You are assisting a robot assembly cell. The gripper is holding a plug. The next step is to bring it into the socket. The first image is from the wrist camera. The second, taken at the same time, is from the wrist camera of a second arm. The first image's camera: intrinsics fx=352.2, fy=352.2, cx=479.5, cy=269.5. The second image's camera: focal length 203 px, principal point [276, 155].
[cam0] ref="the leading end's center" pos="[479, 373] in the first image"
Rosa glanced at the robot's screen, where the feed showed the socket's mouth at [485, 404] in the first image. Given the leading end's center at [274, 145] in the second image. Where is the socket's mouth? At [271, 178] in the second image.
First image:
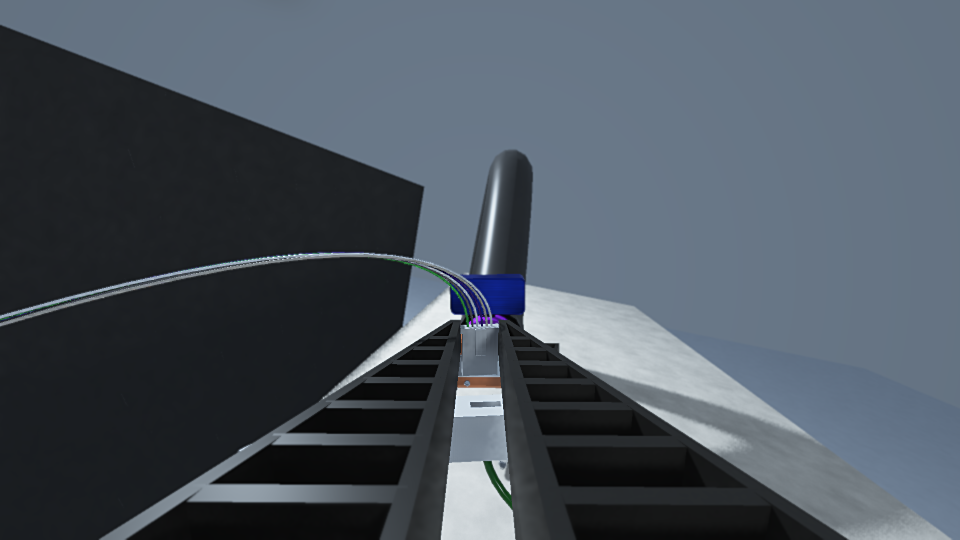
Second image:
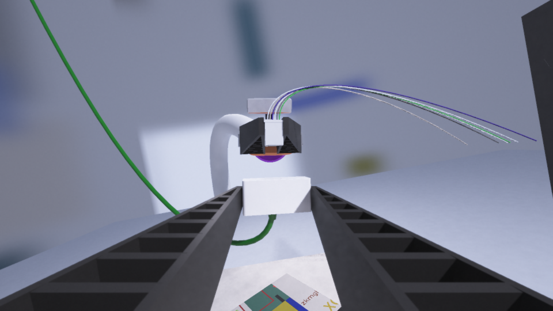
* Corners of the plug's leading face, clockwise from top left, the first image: [461, 371], [495, 369], [497, 374], [462, 376]
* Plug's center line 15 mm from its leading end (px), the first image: [479, 340]
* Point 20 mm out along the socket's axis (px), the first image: [486, 366]
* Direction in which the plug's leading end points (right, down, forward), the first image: [-0.01, 0.98, 0.18]
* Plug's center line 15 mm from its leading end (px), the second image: [273, 127]
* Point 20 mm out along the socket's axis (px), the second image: [270, 151]
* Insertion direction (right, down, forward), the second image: [0.03, 1.00, -0.02]
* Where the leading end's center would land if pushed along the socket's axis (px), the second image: [274, 176]
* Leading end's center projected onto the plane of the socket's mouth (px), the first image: [478, 427]

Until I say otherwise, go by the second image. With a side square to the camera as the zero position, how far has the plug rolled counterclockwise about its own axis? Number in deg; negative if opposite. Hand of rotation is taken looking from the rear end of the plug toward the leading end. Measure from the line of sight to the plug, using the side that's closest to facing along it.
10

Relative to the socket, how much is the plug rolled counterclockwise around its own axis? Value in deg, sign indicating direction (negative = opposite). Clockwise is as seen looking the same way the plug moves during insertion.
3

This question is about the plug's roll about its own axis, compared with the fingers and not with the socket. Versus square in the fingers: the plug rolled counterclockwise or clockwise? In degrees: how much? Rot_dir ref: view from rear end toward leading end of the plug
8° counterclockwise

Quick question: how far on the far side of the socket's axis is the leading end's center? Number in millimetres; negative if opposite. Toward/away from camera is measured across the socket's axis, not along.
18.7

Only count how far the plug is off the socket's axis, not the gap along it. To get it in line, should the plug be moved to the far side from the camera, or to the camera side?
To the camera side, 18.7 mm.
